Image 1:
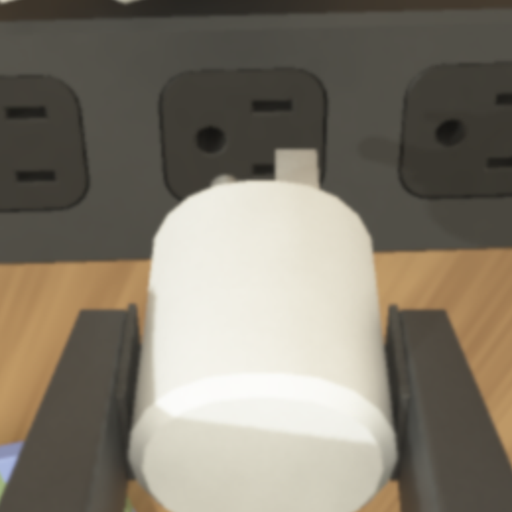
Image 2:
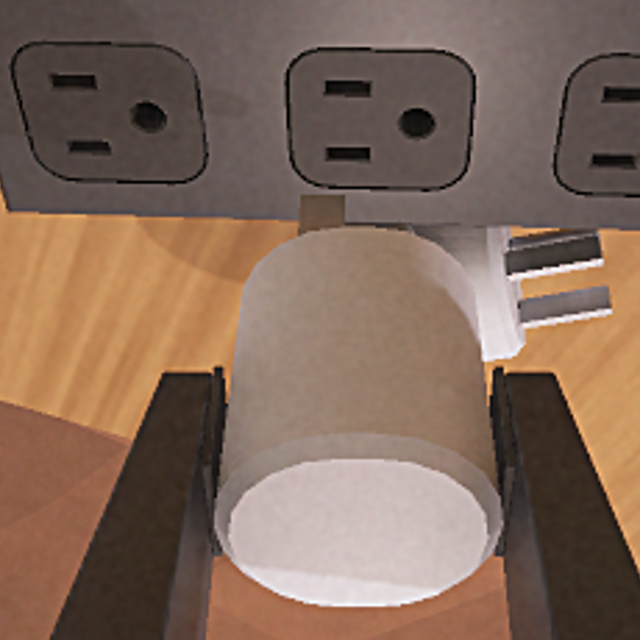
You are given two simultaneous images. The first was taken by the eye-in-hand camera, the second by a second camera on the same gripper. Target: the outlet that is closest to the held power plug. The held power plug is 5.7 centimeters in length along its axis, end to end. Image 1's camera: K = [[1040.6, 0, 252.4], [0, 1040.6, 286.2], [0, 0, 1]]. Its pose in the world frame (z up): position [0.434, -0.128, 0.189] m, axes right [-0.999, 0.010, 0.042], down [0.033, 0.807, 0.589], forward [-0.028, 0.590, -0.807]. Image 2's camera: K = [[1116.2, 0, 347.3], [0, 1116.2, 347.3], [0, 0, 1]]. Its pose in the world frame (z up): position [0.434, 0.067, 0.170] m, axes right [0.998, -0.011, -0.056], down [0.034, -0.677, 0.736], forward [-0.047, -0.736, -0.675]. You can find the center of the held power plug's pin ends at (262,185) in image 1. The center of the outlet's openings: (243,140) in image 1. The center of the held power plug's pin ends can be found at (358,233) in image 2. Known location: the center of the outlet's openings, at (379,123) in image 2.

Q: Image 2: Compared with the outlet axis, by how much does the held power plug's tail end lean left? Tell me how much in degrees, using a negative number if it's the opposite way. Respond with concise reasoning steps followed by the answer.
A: Tip at (358,233)
50 mm back along its center line: (358,490)
If it were straight, that would be at (337,516)
The difference has a component of 19.3 px right
At about 8.61 px/mm, that's 19.3 / 8.61 = 2.2 mm
Its tail end leans asin(2.2 / 50) = 3° that way, so its tip points left
So: -3
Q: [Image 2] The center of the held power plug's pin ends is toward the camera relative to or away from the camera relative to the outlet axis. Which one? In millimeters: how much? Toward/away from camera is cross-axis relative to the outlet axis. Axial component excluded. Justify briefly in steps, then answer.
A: Image 2: tip at (358,233), outlet at (379,123)
Image 1: tip at (262,185), outlet at (243,140)
Let g be the gap along the axis, d the offset away from image 2's camera, and s the offset to the right in image 2
s ≈ -2.1 mm
In image 2 it looks 16.1 mm out along the axis: 0.59 g + 0.81 d + 0.01 s = 16.1
In image 1 it looks 7.4 mm out along the axis: 0.47 g - 0.88 d - 0.09 s = 7.4
Solving: g = 22.3 mm, d = 3.7 mm
So: Away, 3.7 mm
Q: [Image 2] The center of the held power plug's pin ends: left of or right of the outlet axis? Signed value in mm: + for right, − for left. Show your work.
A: Tip at (358,233), outlet at (379,123)
Gap along the axis ≈ 22.2 mm
Pushed straight in, it lands at (365,141)
Its miss has a component of 13.1 px left
Scale that way ≈ 6.24 px/mm
Offset = 13.1 / 6.24 = 2.1 mm
So: -2.1
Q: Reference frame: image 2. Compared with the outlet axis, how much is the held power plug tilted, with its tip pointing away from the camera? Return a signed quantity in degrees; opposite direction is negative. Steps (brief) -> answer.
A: If it were straight, the held power plug would be seen about 42° from end-on
It's seen about 36° from end-on
Its tail end leans 42 - 36 = 6° toward the camera, so its tip points away from the camera
So: +6
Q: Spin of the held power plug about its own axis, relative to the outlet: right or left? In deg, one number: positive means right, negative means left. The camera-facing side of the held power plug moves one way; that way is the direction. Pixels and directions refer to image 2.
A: 0
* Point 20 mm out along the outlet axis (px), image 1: (248,198)
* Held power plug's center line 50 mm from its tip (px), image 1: (262,426)
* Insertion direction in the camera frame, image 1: [-0.04, -0.59, 0.81]
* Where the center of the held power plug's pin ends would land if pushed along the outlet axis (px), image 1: (256,121)
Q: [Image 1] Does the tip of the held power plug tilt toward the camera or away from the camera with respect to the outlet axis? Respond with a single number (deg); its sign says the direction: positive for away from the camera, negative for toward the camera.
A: -5
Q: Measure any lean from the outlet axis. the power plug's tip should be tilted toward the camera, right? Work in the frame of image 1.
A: no
